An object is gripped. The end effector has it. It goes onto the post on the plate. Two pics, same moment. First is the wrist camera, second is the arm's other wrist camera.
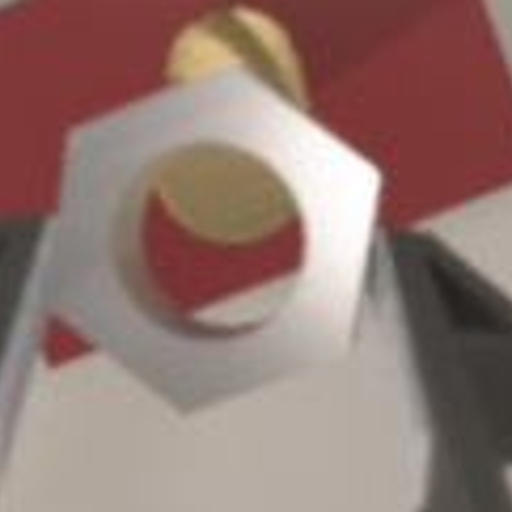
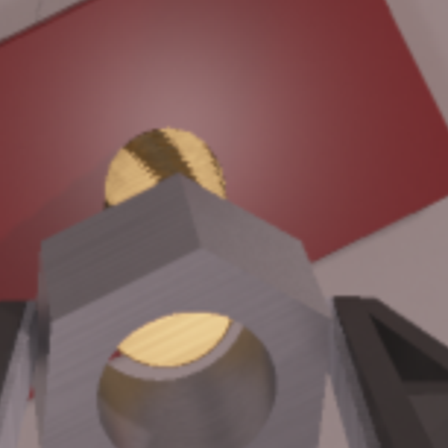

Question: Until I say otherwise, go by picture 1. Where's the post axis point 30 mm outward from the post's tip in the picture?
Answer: [233, 262]
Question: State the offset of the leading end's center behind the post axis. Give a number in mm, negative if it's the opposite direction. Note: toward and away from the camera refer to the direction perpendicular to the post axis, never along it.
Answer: +3.2
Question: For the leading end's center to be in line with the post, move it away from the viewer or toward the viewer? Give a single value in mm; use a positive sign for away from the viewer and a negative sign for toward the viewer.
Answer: -3.2
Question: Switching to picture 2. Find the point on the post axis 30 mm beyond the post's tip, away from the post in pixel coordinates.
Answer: [164, 416]
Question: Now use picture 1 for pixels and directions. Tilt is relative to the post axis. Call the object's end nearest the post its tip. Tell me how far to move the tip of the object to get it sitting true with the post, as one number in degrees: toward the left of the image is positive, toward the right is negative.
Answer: 7.6°
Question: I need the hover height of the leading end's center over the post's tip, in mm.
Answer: 11.9
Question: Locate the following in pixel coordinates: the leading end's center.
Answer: [230, 234]
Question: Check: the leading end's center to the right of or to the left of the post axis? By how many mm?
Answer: 0.3 mm left
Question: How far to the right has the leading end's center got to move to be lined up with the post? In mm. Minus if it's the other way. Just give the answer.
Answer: +0.3
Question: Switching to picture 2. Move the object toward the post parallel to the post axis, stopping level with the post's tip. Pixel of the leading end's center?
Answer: [166, 267]
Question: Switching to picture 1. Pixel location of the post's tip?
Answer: [233, 166]
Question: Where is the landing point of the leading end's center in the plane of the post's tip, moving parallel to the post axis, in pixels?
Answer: [230, 198]
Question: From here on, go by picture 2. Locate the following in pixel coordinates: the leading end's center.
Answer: [165, 306]
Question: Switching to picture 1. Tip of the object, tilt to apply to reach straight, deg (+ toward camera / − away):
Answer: 14.3°
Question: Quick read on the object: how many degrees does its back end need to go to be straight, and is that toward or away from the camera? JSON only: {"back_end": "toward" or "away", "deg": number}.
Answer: {"back_end": "away", "deg": 14.3}
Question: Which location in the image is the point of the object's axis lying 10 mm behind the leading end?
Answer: [214, 239]
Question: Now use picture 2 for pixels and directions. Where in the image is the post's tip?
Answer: [164, 297]
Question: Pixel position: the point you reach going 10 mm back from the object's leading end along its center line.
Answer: [181, 369]
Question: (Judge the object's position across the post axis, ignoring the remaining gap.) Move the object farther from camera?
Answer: Yes
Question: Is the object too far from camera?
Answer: No
